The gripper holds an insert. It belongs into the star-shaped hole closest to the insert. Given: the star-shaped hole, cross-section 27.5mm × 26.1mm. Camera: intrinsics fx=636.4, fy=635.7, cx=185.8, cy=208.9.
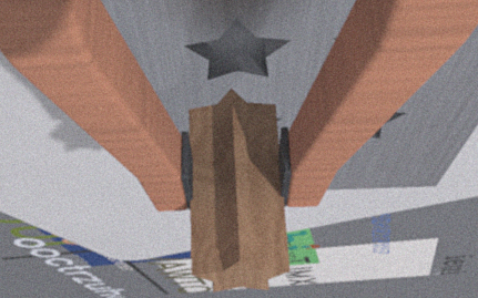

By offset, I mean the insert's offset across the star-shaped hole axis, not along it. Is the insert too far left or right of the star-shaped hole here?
left
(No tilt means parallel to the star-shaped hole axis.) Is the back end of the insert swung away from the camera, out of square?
No
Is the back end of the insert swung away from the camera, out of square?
No
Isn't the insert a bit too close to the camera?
No
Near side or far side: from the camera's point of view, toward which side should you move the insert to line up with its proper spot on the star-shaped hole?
Near side
